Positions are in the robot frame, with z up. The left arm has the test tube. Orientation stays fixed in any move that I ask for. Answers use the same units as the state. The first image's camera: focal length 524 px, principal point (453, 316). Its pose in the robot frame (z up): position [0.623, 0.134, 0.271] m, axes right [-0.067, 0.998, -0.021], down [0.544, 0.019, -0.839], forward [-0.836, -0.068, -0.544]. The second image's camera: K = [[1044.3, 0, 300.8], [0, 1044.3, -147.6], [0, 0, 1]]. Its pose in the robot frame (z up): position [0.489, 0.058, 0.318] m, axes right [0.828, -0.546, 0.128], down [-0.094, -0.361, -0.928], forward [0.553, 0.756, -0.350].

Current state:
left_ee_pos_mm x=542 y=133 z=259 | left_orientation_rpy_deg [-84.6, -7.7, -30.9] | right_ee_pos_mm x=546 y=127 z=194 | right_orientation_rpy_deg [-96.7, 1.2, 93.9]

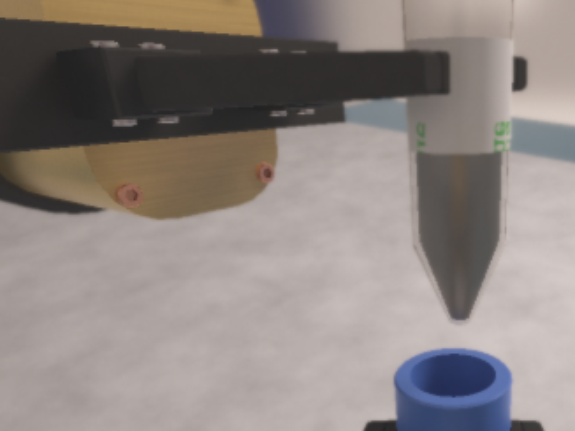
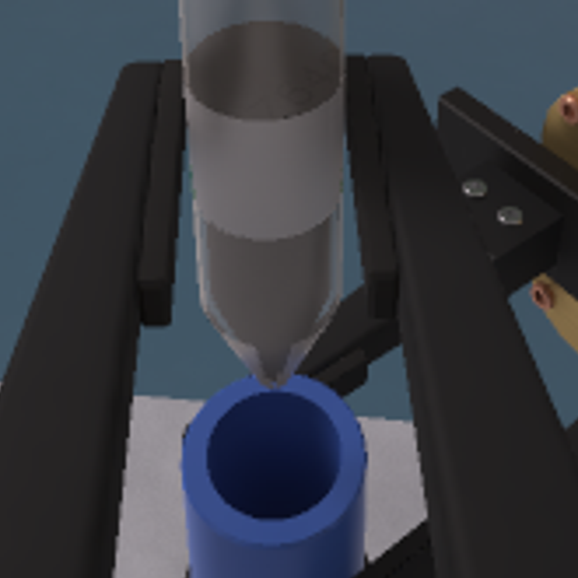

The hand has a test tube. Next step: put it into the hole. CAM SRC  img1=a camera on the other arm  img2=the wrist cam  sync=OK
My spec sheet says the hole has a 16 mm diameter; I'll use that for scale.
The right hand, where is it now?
x=546 y=127 z=194
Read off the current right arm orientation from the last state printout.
[-96.7, 1.2, 93.9]
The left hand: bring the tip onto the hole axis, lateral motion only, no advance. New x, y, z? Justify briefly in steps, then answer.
Now at x=542 y=133 z=259
Move by x=-1 y=-1 z=0
x: 542 - 1 = 541
y: 133 - 1 = 132
z: 259 + 0 = 259
Answer: x=541 y=132 z=259
